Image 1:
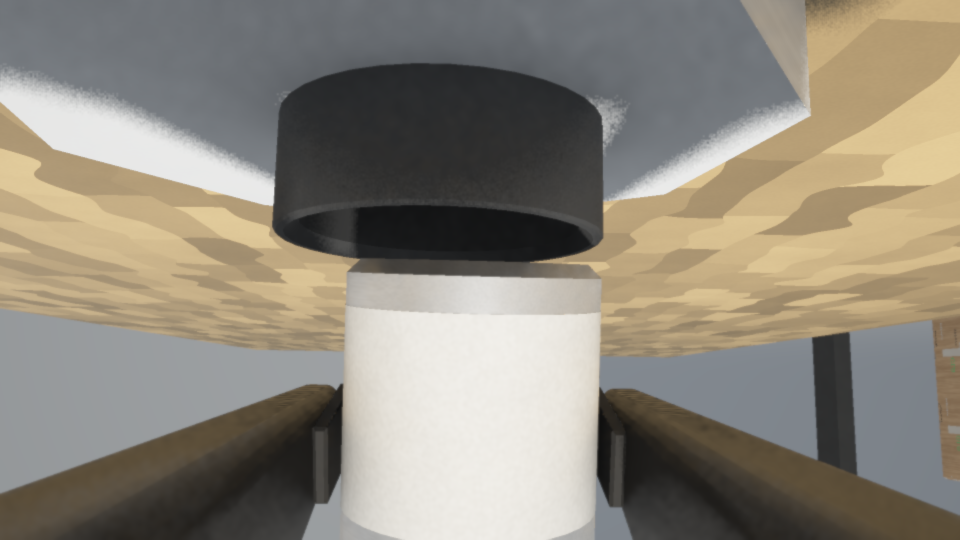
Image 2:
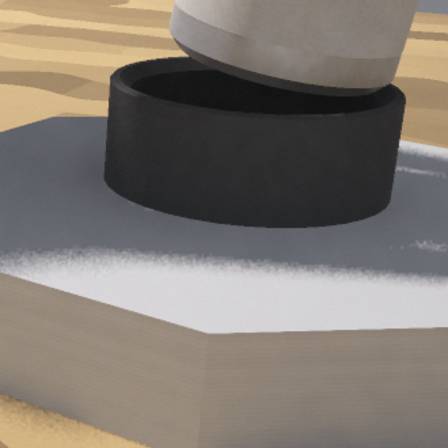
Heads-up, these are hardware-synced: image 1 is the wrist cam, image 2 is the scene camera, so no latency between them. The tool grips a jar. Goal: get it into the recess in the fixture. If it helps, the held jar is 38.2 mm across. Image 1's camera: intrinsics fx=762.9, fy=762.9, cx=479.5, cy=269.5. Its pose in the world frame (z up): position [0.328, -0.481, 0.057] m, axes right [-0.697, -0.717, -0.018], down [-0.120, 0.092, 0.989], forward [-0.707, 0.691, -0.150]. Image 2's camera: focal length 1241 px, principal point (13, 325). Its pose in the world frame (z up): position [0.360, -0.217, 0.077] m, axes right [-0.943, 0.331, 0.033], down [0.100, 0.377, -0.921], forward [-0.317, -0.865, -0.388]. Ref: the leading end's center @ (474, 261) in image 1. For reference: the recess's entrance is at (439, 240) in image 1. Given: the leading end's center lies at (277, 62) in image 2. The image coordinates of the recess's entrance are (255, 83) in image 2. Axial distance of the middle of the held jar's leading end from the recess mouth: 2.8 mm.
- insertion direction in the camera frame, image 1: [0.02, -0.99, 0.15]
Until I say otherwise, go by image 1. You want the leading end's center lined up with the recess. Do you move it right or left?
left
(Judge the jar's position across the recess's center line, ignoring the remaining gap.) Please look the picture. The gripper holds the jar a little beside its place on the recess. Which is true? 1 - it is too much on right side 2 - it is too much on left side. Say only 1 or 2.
1
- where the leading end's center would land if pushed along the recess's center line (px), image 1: (474, 243)
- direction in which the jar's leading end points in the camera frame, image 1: [0.03, -1.00, 0.00]
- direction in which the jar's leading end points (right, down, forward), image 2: [-0.17, 0.88, 0.45]
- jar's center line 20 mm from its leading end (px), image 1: (471, 393)
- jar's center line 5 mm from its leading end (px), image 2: (285, 33)
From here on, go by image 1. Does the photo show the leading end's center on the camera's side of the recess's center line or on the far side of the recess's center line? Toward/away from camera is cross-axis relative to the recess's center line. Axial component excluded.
far side
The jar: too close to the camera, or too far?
Too far
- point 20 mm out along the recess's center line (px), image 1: (436, 375)
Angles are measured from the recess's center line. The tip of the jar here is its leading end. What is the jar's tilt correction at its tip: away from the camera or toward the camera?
The tip needs 8.8° away from the camera.
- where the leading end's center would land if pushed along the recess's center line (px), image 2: (275, 78)
